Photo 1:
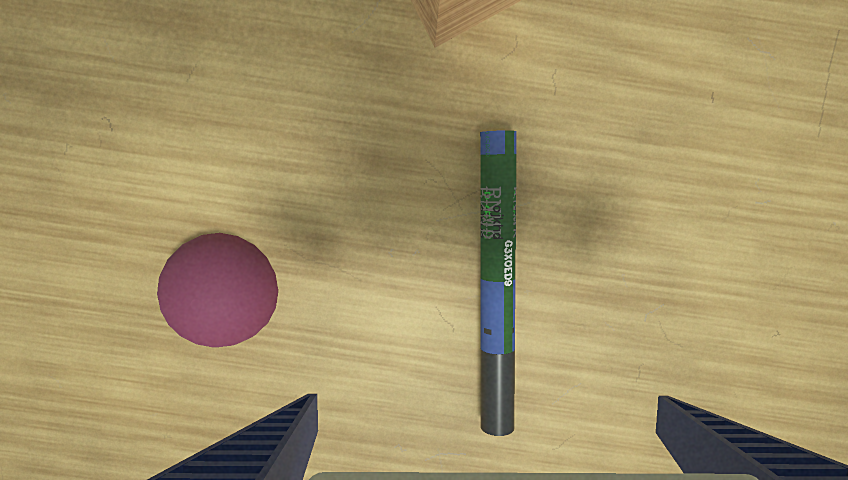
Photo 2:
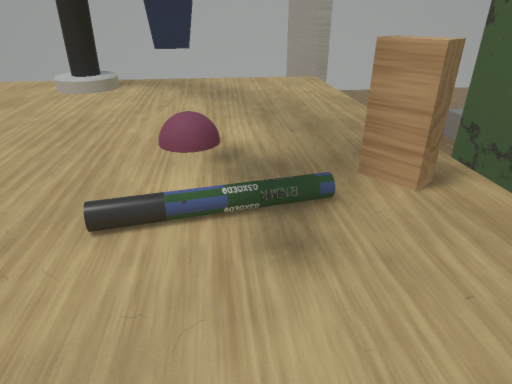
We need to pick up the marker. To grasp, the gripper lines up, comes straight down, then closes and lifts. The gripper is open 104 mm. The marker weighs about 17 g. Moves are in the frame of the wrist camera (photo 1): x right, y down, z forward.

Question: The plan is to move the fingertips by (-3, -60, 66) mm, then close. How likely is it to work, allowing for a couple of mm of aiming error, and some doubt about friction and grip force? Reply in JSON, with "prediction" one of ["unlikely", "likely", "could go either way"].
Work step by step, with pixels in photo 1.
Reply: Open fingertips: (342, 223) and (581, 224)
Their height above the table: 18 mm
Way in: clear.
Between the pads: nothing. They close 2 mm short of it.
Answer: {"prediction": "unlikely"}
